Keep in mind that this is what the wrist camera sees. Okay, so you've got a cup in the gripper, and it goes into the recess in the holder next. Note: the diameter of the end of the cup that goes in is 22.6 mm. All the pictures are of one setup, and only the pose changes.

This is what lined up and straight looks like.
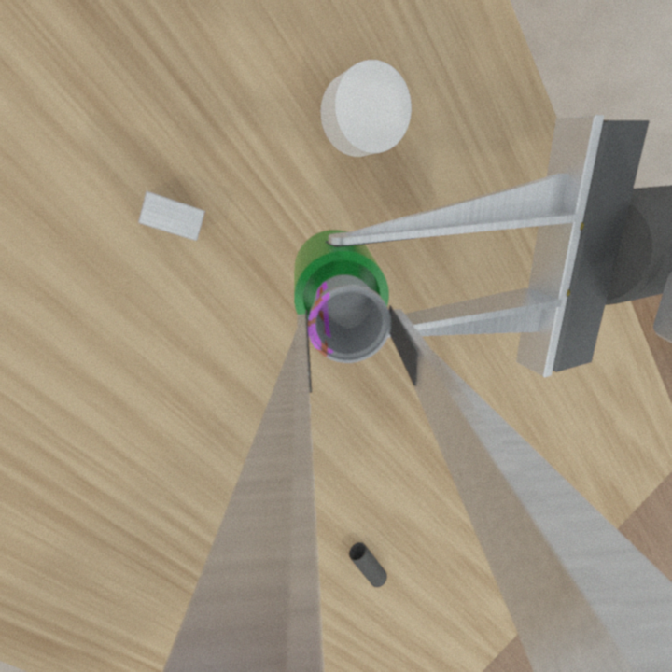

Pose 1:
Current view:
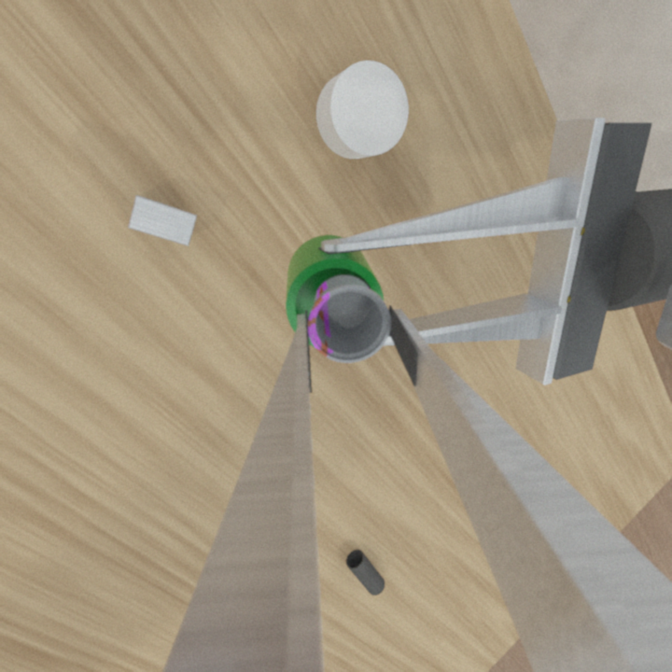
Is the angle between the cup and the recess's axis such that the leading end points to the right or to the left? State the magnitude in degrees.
0°

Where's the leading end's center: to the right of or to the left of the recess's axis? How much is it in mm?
3.3 mm right

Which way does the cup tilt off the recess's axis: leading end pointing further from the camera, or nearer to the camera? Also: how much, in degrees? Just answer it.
0°

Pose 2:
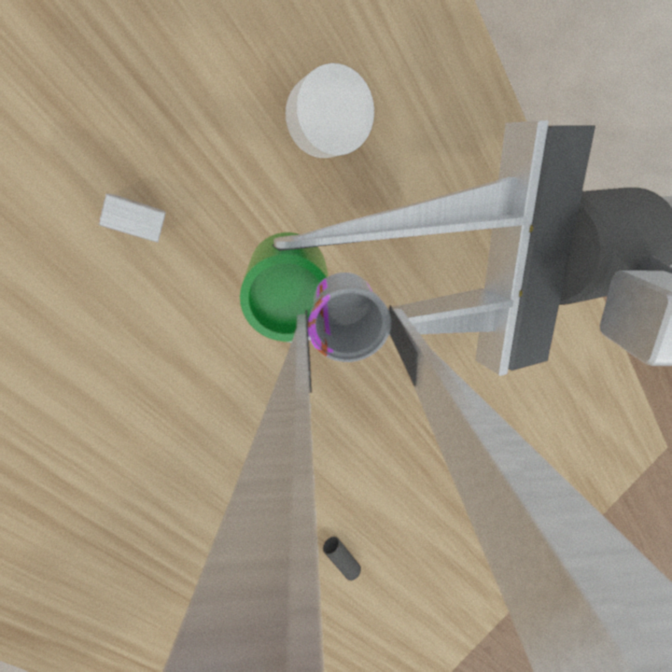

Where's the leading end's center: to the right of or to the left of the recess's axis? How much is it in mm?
22.2 mm right

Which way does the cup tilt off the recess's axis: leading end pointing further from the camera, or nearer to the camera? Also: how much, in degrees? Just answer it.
4° nearer

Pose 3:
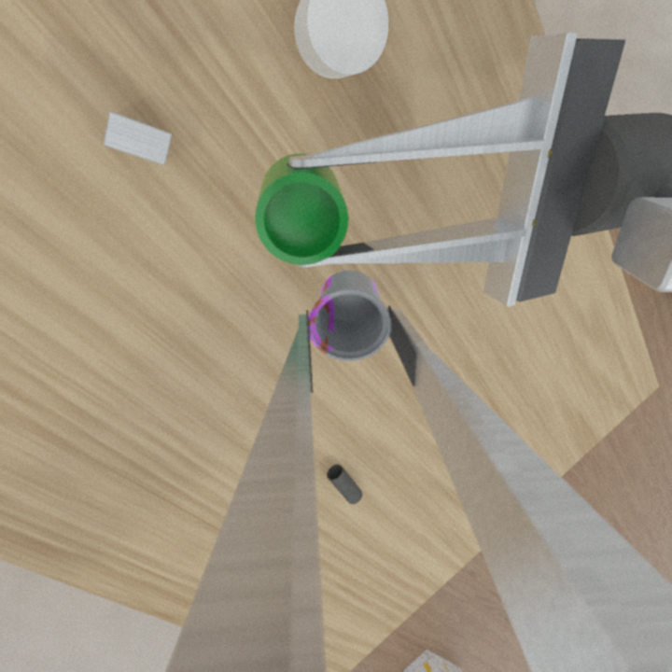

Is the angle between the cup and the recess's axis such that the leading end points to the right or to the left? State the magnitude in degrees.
7° right

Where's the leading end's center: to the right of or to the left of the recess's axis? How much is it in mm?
13.3 mm right
